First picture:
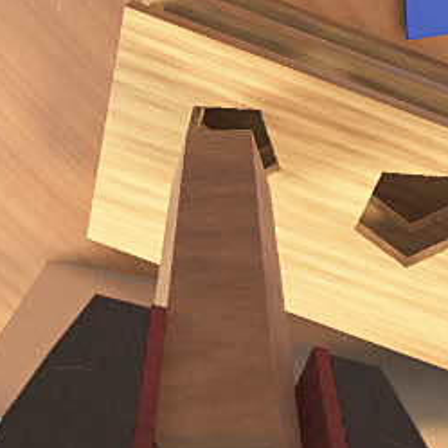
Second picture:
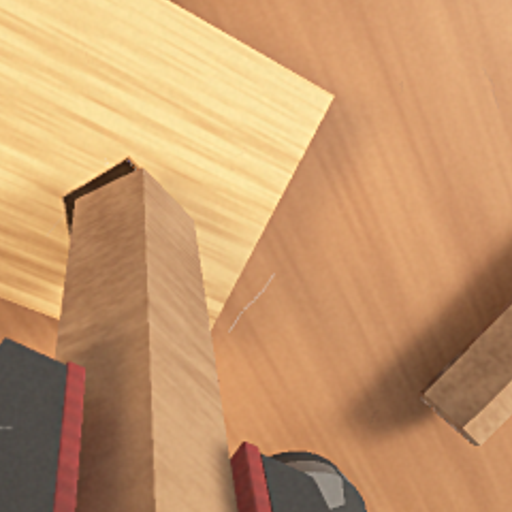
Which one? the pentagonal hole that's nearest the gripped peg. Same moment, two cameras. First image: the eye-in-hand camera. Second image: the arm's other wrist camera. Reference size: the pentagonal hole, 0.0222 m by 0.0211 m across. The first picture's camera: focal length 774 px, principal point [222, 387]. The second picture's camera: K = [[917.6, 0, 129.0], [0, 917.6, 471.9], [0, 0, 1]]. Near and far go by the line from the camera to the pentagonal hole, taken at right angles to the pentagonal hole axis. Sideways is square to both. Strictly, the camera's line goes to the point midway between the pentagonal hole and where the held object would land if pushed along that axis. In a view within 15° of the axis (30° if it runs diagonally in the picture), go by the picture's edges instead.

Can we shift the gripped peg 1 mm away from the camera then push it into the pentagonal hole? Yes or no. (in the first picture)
No. That move goes the wrong way. Tilt the gripped peg's tail end 8.6° left and 13.2° away from the camera, pivoting on its tip. Shift the gripped peg 1 mm toward the camera. Then guide it straight in.
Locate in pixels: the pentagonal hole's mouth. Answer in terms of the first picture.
[228, 150]
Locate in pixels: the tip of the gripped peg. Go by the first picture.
[219, 171]
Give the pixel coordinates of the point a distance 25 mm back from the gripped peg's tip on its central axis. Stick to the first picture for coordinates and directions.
[219, 221]
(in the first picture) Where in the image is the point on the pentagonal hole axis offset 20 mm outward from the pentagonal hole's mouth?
[206, 198]
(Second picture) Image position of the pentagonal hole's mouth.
[119, 222]
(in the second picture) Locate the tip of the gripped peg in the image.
[131, 226]
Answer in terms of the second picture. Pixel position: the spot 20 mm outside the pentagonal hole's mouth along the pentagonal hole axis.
[147, 253]
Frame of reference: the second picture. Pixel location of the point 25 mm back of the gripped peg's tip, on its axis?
[132, 286]
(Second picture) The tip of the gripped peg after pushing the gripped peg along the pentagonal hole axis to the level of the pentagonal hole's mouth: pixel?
[122, 216]
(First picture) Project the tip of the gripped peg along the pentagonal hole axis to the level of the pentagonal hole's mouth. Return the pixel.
[227, 155]
